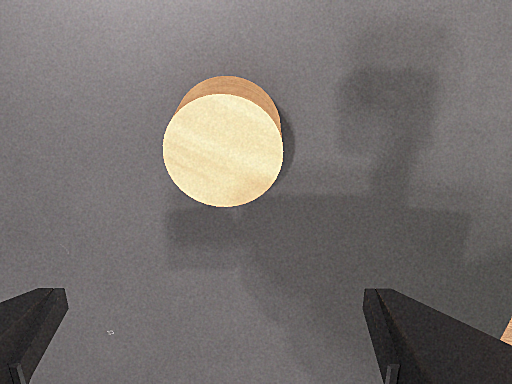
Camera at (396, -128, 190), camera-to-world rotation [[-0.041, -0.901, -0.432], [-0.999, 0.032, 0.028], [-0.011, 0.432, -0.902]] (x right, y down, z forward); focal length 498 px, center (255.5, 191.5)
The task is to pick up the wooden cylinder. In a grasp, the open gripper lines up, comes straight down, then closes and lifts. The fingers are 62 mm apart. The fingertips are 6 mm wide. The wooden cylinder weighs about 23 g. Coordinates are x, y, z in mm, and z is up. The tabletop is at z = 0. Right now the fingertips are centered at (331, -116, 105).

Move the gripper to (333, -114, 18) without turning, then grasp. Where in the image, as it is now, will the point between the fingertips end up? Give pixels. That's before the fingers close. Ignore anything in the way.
(229, 144)

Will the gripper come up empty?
No.

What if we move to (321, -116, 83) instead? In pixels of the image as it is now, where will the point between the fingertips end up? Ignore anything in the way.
(225, 277)
